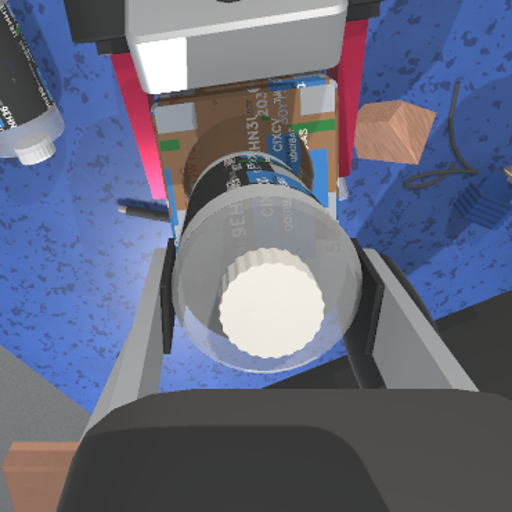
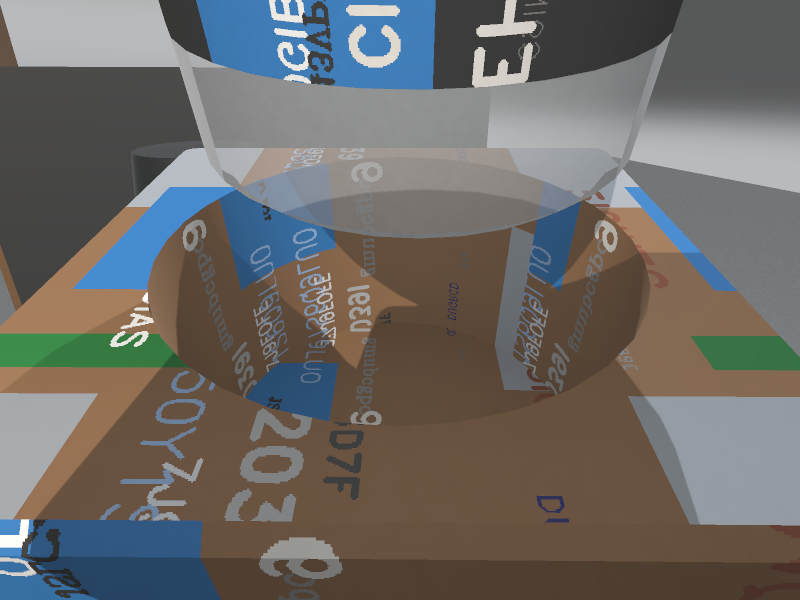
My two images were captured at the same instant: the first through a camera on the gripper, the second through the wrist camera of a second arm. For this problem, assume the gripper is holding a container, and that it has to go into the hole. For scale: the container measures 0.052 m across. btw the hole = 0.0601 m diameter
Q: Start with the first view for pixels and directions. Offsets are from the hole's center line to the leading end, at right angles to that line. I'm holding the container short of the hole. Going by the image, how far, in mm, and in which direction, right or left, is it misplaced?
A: 3.0 mm, left

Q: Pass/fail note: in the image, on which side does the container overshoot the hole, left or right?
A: Left

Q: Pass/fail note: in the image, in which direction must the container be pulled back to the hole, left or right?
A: Right

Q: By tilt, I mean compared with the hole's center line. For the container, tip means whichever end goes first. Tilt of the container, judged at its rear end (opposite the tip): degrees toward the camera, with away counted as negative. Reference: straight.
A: 7°

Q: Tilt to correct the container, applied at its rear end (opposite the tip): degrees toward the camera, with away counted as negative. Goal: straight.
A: -7°

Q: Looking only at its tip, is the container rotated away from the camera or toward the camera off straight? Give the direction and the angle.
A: Away from the camera, 7°

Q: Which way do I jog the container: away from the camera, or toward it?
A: toward

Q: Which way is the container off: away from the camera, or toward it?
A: away

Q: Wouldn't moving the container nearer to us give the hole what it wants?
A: Yes
